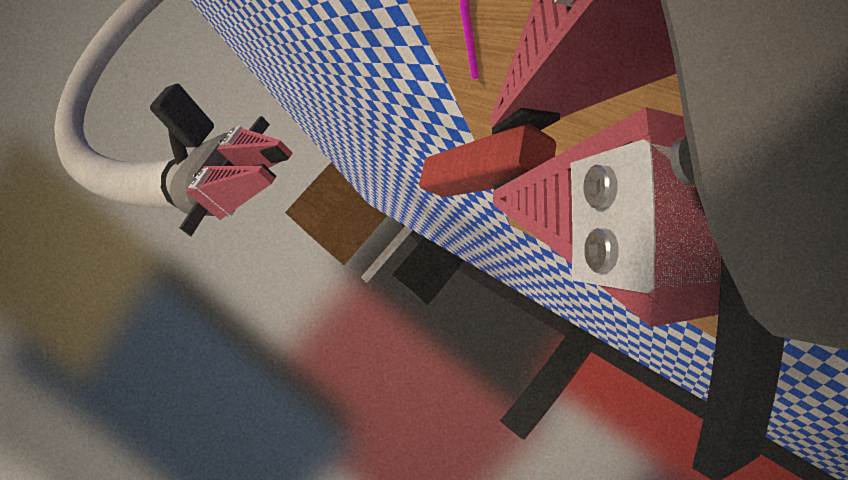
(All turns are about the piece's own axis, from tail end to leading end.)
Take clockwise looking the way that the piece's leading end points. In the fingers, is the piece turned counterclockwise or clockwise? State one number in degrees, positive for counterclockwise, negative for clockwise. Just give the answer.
-16
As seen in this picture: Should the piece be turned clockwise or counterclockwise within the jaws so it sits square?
Counterclockwise
